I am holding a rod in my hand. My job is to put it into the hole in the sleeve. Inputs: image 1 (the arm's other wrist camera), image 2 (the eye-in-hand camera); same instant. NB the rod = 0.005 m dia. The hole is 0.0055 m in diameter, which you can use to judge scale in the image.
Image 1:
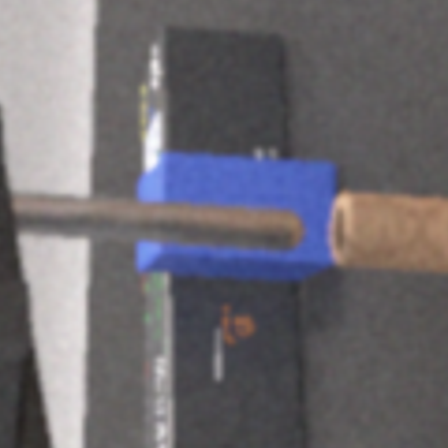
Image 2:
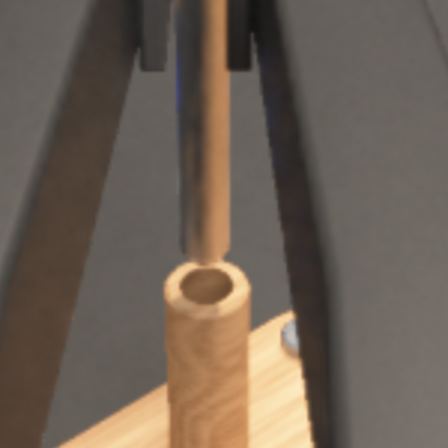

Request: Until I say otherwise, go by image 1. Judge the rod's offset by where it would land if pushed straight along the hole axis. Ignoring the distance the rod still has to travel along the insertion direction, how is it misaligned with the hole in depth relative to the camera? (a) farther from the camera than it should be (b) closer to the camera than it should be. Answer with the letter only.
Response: b

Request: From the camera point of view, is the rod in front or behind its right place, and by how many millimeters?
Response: In front, 0.7 mm

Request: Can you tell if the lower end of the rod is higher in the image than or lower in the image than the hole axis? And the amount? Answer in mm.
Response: Lower, 0.5 mm

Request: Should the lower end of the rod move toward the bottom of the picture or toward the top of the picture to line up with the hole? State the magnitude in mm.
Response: Up, 0.5 mm

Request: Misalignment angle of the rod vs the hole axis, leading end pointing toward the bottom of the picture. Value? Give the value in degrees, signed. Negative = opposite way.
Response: 0
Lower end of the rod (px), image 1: (304, 231)
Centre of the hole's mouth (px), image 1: (339, 229)
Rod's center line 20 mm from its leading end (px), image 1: (133, 220)
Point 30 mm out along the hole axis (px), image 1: (83, 213)
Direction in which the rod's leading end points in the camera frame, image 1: [1.00, 0.07, 0.03]
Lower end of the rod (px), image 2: (204, 258)
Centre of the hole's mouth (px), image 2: (206, 285)
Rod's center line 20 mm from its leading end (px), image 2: (203, 97)
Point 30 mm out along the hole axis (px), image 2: (202, 43)
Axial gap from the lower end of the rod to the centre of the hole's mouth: 4.3 mm
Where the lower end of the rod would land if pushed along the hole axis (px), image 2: (205, 291)
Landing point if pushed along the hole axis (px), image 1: (340, 233)
